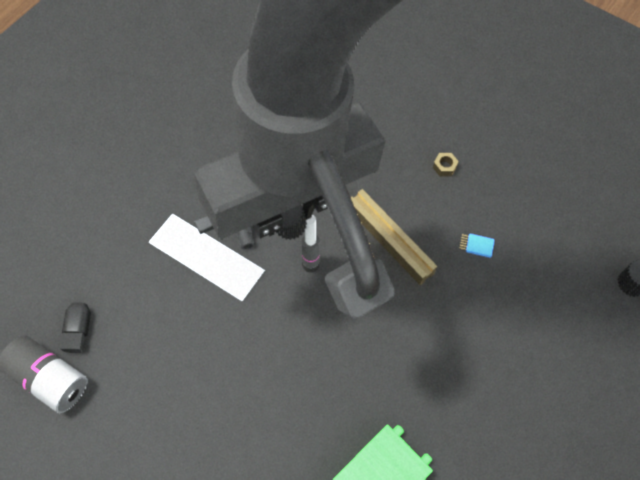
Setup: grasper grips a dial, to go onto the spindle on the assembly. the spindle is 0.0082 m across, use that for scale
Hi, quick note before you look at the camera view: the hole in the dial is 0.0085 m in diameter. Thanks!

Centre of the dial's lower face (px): (290, 224)
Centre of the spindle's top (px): (310, 219)
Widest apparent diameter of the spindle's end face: 11 px
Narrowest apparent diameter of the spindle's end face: 10 px
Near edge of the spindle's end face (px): (310, 224)
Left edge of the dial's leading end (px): (275, 225)
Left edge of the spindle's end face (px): (305, 219)
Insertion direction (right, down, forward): [-0.01, 0.43, 0.90]
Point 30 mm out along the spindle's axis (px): (310, 200)
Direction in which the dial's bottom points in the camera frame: [0.10, 0.37, 0.92]
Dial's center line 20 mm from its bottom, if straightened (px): (289, 212)
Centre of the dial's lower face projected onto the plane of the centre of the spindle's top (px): (290, 226)

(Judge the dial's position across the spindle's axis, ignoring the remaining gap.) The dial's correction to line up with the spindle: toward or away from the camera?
Away

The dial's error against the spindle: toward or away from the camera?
Toward

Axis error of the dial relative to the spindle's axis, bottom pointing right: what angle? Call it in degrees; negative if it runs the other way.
6

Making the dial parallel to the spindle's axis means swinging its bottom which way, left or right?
Left

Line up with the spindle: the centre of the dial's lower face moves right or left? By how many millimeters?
Right, 15.1 mm

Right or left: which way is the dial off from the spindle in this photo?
It's off to the left.
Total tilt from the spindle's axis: 7°
